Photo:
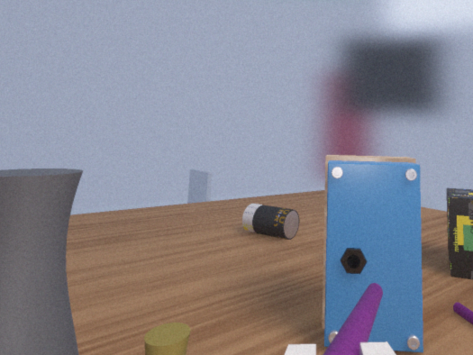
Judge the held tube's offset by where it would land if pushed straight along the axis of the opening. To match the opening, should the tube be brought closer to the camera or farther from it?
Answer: Farther
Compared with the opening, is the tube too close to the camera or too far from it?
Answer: Too close
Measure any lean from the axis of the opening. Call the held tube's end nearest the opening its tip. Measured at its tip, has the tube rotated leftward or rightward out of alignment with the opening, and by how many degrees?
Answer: Rightward, 7°
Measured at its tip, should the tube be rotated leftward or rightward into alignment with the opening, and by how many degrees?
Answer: Leftward, 7°
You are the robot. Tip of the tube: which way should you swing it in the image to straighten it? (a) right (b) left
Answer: b
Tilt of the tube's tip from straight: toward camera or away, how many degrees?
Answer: Away, 15°
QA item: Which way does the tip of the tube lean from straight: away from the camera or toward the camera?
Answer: The tip leans 15° away from the camera.
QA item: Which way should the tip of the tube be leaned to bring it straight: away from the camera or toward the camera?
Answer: The tip should be leaned 15° toward the camera.
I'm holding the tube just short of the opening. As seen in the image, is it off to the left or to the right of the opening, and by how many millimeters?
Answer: To the right, 7.6 mm
